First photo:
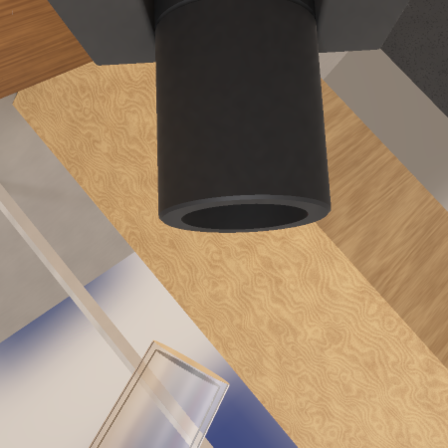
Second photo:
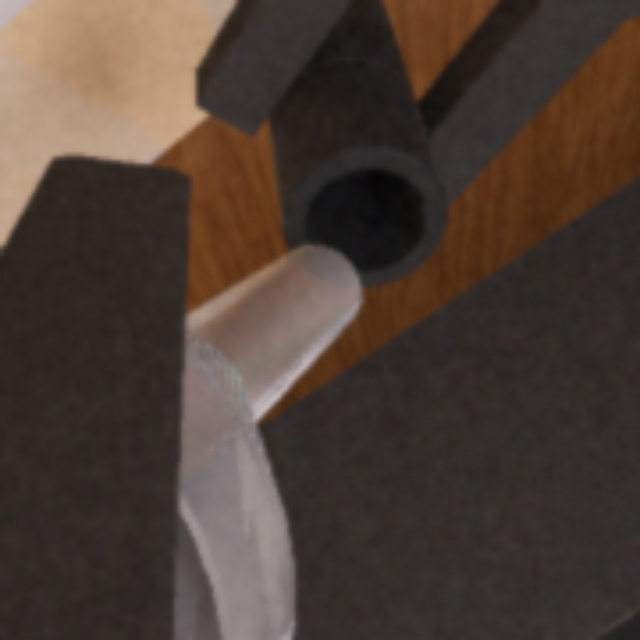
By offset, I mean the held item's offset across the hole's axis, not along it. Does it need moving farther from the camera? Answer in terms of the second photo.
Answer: Yes.

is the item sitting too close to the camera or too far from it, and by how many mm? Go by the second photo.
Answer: too close to the camera, 3.0 mm

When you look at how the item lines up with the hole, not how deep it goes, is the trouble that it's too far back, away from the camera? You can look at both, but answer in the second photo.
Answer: No

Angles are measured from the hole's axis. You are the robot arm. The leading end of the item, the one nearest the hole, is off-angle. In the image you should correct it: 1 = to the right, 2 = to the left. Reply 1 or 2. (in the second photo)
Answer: 2

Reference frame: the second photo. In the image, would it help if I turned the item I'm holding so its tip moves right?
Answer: No

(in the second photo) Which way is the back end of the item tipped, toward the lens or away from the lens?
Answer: Toward the lens

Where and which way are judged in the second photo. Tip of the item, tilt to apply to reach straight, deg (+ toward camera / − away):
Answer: 21°

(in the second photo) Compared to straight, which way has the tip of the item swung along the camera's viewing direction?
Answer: Away from the camera

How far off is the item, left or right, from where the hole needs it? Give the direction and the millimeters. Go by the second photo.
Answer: 7.0 mm left
